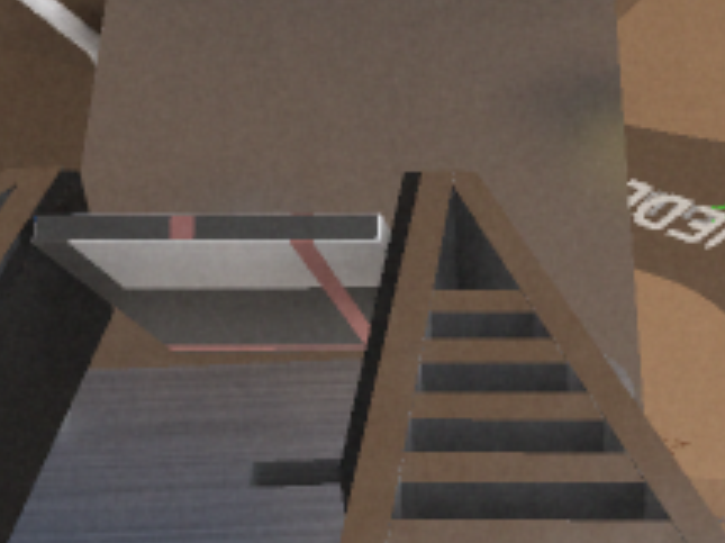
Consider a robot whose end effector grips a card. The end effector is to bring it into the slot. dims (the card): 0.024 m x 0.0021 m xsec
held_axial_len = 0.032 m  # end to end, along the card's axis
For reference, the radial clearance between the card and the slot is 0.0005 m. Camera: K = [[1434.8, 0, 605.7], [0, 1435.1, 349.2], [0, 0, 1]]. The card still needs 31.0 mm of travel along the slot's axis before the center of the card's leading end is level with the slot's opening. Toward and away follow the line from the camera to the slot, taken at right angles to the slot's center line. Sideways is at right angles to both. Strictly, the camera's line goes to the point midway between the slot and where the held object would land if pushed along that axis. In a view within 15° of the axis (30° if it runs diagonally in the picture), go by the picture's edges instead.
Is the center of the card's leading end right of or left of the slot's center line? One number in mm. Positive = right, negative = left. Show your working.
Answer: Leading end at [307, 340], slot at [363, 470]
Gap along the axis ≈ 31.0 mm
Pushed straight in, it lands at [357, 476]
Its miss has a component of 8.0 px left
Scale that way ≈ 9.29 px/mm
Offset = 8.0 / 9.29 = 0.9 mm
So: -0.9

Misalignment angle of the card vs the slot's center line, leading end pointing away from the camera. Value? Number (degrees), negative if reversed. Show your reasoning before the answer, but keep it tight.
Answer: If it were straight, the card would be seen about 31° from end-on
It's seen about 19° from end-on
Its tail end leans 31 - 19 = 12° towards the camera, so its leading end points away from the camera
So: 12

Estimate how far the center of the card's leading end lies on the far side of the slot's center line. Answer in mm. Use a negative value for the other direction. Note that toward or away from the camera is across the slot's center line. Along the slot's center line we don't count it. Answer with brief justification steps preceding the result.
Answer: Leading end at [307, 340], slot at [363, 470]
Gap along the axis ≈ 31.0 mm
Pushed straight in, it lands at [357, 476]
Its miss has a component of 3.5 px towards the camera
Scale that way ≈ 8.27 px/mm
Offset = 3.5 / 8.27 = 0.4 mm
So: -0.4

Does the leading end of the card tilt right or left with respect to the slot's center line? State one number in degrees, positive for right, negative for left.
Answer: 7

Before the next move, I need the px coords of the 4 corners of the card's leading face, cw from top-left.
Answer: [176, 329], [440, 329], [439, 352], [174, 352]

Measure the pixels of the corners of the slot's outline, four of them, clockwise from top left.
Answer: [250, 462], [477, 452], [477, 477], [248, 488]

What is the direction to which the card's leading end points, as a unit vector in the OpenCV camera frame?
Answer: [0.02, 0.24, 0.97]

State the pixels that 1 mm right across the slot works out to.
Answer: 9.3

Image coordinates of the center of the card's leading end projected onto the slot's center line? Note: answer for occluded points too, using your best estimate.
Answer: [315, 333]

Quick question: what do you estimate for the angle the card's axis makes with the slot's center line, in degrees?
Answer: 15
